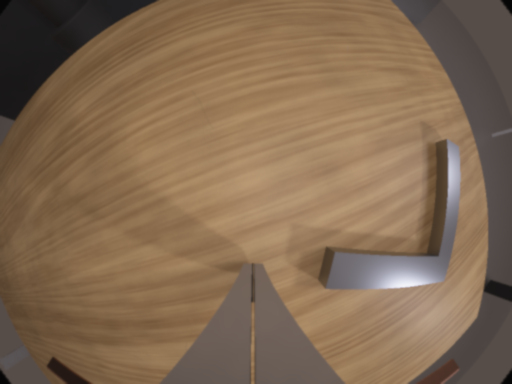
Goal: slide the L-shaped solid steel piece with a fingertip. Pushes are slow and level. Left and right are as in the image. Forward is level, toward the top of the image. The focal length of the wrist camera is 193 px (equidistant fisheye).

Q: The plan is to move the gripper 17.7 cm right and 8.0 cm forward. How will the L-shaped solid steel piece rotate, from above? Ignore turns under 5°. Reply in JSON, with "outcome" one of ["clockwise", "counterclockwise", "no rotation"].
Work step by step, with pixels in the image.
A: The push goes from (253, 271) to (453, 151).
In the image, it goes mostly right.
The center of mass is at (425, 235).
The push's line passes above the center of mass.
Pushing right, above the center of mass, turns it clockwise.
Answer: {"outcome": "clockwise"}

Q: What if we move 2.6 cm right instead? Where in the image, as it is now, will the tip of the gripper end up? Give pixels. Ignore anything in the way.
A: (300, 269)

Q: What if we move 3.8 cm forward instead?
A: (253, 202)

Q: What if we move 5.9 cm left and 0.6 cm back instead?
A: (155, 273)

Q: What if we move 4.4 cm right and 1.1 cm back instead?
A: (327, 284)
